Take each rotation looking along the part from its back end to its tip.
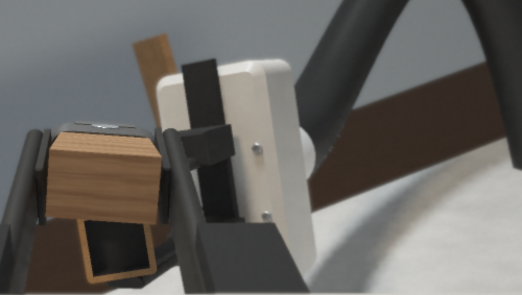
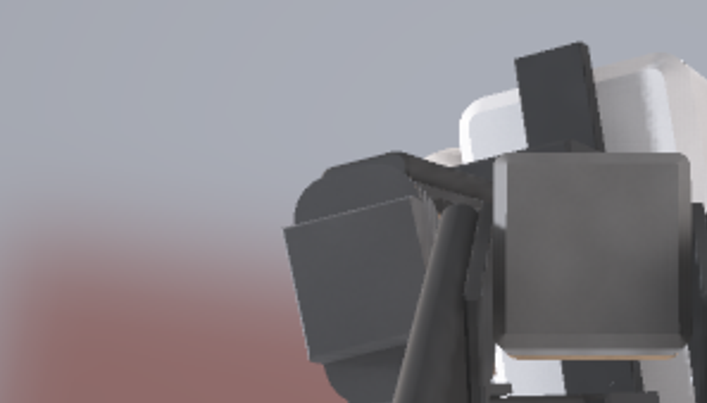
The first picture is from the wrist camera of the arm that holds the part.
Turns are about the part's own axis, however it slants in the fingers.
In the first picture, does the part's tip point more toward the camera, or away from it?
away
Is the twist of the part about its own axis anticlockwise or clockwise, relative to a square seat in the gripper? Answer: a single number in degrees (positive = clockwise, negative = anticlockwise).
4
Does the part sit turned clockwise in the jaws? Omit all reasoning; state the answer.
yes
